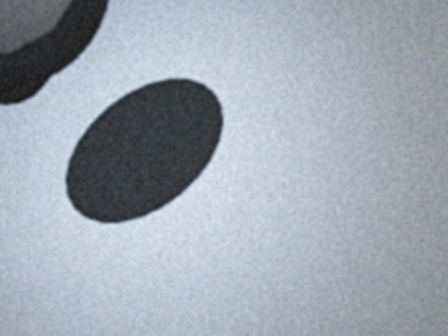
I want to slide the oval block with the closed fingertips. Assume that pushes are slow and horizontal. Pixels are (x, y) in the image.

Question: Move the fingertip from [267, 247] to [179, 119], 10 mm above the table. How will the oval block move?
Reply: It slides, and turns counterclockwise by about 35° (seen from above).

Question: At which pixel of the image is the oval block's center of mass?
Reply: [144, 150]

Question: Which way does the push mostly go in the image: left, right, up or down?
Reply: up
